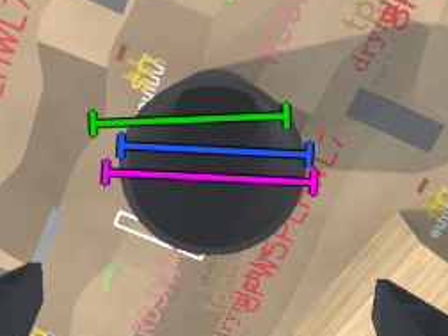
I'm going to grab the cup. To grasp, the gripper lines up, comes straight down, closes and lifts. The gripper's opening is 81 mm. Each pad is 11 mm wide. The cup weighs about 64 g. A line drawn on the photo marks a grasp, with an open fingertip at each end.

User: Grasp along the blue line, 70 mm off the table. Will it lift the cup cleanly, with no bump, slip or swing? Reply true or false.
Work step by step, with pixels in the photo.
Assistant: Open fingertips: [121, 145] and [309, 154]
Way in: clear.
The fingers overlap it by 26 mm from their tips.
Width at the pads: 72 mm
Once gripped, the pads press on it head-on.
Weight: about 64 g
Center of mass: [214, 139], 4 mm horizontally from the middle of where it's gripped
The pads can hold that.
Answer: true
